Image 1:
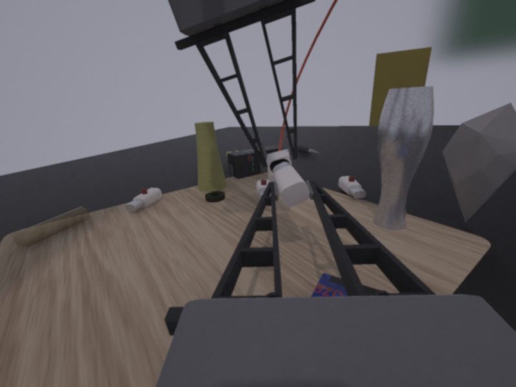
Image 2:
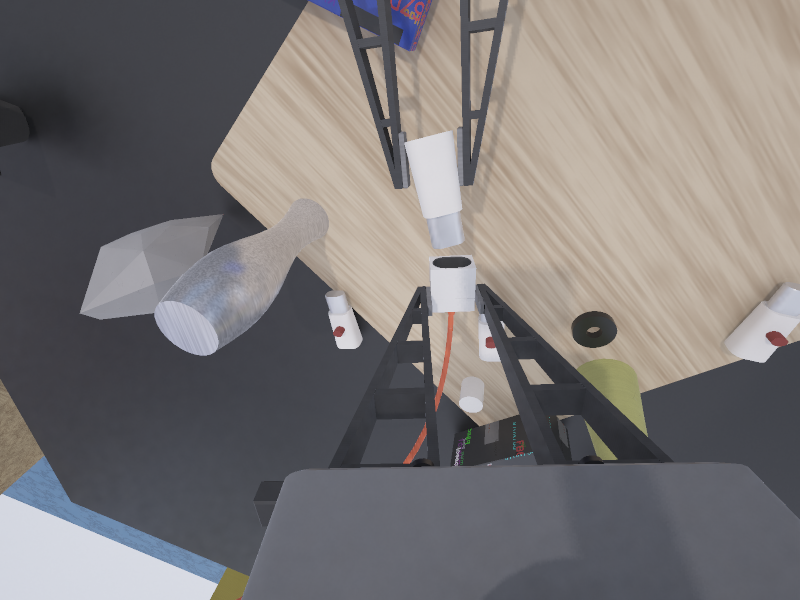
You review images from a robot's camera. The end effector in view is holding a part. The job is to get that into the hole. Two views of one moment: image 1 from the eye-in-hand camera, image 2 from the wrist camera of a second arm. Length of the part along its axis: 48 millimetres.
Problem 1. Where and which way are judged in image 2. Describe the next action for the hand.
Tilt the part's tail end 11° right and 7° toward the camera, pivoting on its tip. Twist it 9° clockwise, as seen from its tail end. Shift the part 1.6 mm right and 0.8 mm away from the camera. Then slide it straight in.
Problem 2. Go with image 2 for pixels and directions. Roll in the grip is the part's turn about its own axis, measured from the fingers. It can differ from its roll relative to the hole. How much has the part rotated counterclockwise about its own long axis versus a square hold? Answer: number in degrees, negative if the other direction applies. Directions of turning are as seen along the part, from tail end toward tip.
21
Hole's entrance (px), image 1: (279, 165)
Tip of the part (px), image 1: (281, 168)
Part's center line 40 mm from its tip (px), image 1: (292, 189)
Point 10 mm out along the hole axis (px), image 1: (279, 169)
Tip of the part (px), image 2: (448, 244)
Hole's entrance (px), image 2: (451, 262)
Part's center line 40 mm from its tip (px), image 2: (431, 155)
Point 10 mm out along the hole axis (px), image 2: (451, 242)
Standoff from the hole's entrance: 9.7 mm
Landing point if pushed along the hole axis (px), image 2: (448, 262)
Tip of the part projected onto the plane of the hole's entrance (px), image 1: (281, 164)
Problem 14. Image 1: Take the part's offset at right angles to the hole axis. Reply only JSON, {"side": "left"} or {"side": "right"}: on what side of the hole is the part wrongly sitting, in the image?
{"side": "right"}
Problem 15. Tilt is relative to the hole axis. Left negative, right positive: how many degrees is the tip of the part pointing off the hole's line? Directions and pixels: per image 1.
-12°
